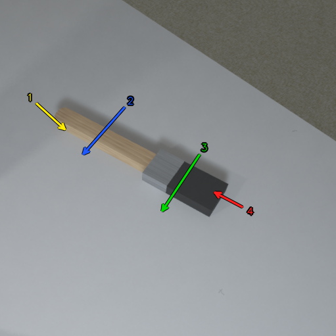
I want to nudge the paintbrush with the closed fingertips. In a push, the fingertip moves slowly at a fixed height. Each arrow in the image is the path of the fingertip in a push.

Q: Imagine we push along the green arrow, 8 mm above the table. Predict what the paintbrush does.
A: It slides, and turns clockwise by about 35° (seen from above).
